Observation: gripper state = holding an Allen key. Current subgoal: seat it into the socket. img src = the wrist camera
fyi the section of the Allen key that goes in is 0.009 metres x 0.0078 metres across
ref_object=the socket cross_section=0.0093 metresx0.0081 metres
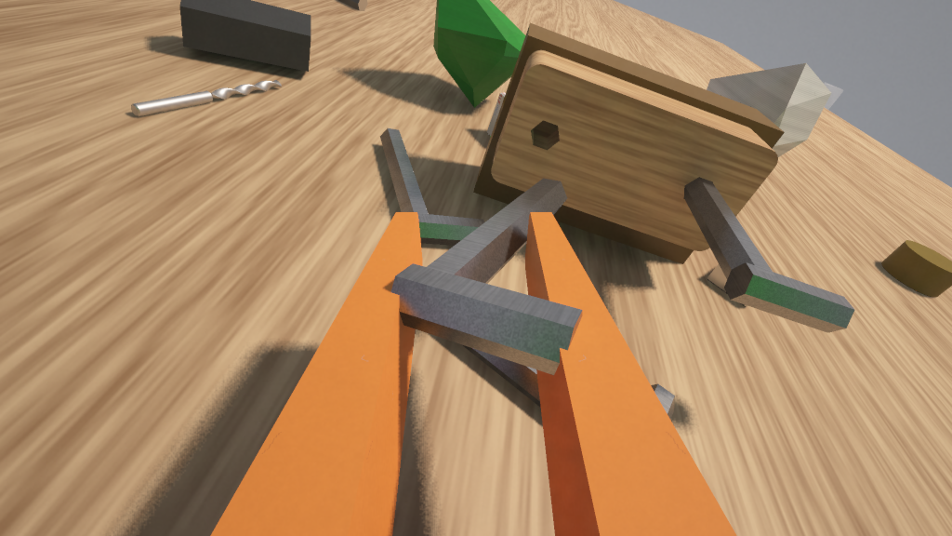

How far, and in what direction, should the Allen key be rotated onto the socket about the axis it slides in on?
17 degrees clockwise

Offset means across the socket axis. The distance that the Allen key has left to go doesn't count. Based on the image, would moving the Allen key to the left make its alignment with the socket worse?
No

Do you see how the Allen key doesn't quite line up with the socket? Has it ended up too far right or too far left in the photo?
It's ended up too far right.

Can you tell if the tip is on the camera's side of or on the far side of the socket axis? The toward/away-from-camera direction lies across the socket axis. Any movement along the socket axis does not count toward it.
far side

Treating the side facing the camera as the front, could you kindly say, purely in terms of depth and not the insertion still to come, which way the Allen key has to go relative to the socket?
Toward the front

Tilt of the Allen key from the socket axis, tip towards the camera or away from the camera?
away

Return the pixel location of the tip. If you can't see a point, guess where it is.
x=550, y=194

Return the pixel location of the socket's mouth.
x=545, y=135

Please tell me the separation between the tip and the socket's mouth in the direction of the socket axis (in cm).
3.2 cm

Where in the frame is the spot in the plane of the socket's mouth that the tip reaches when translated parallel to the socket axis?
x=549, y=146

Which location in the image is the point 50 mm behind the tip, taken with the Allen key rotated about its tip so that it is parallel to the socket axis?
x=553, y=338
